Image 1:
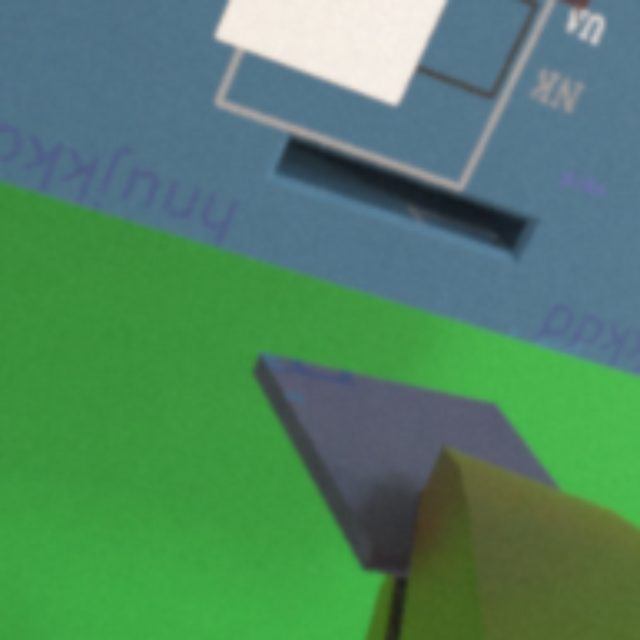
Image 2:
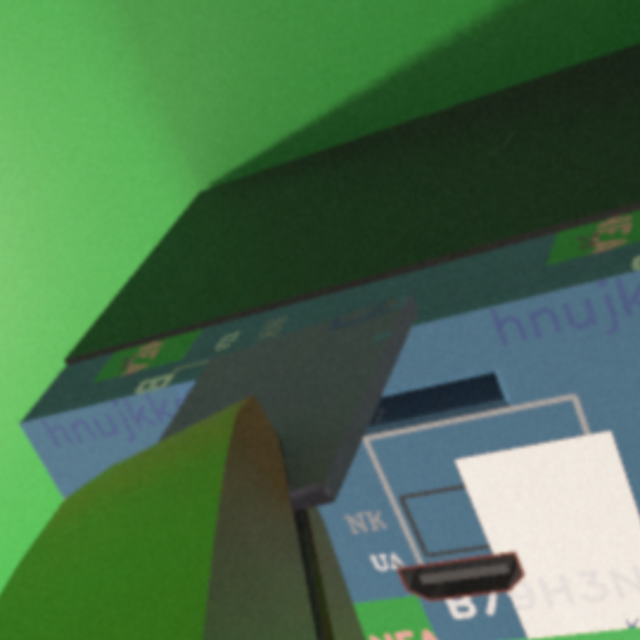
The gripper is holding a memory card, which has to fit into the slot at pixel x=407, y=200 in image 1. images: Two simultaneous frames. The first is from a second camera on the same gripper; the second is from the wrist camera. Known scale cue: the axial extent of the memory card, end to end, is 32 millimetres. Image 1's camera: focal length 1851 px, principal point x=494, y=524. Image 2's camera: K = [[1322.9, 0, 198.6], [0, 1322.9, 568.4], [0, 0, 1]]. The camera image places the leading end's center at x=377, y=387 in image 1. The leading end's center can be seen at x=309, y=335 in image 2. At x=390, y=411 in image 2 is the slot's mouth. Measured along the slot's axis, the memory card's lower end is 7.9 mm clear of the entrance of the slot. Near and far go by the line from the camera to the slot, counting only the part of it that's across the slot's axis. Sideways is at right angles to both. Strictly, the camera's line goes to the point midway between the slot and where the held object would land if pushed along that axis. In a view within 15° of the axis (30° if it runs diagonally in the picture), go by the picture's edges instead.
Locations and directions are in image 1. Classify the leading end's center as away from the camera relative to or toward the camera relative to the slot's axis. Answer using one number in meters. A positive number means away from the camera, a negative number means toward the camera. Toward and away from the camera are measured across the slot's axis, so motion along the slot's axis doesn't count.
0.009

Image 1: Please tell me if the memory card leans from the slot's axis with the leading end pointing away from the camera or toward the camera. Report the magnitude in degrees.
Away, 1°

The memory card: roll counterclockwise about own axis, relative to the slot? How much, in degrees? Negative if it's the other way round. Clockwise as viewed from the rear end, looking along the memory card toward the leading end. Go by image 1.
3

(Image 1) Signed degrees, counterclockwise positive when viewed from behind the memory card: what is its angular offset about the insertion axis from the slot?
+3
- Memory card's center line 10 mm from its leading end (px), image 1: x=413, y=441
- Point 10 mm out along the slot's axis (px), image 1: x=446, y=247
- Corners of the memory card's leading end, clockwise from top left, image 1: x=259, y=350, x=495, y=402, x=486, y=421, x=251, y=371
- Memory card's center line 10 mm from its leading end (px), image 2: x=281, y=387
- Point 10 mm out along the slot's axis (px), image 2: x=367, y=462
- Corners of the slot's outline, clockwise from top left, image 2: x=286, y=420, x=493, y=375, x=504, y=402, x=297, y=444
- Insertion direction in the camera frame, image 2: [0.35, -0.63, 0.70]
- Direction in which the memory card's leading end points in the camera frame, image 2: [0.33, -0.63, 0.70]
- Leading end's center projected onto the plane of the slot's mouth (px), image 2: x=331, y=298
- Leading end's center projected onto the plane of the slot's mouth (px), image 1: x=350, y=346
